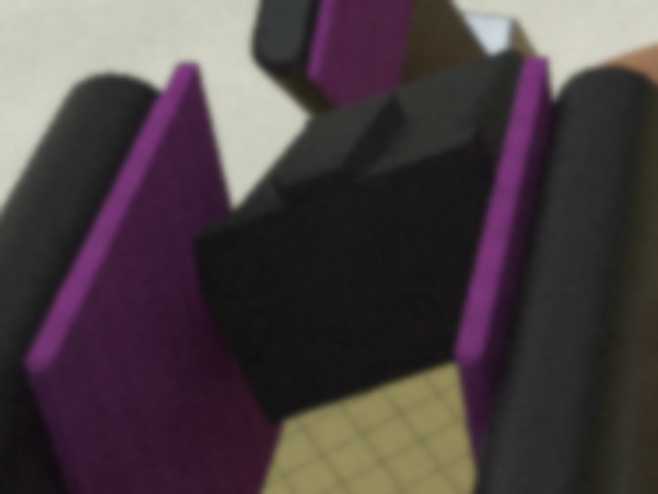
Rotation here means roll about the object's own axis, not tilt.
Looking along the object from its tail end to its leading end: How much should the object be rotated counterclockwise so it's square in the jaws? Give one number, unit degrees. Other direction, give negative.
-19.2
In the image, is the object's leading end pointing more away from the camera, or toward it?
away
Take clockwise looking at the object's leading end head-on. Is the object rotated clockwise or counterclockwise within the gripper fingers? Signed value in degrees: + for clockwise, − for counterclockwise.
+19.2
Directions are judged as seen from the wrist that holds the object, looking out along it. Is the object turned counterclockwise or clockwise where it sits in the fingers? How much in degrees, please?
counterclockwise, 19.2°
